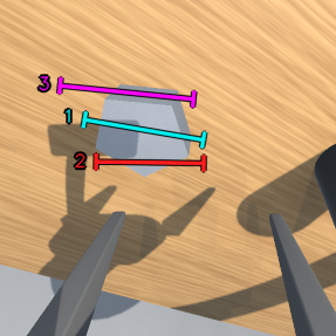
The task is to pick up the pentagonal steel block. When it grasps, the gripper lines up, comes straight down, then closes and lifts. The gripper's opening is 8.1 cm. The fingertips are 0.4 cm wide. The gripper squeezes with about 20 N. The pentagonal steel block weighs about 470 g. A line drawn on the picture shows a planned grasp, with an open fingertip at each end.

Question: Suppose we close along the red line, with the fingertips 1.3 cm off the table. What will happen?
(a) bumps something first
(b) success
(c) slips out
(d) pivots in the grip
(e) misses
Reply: c
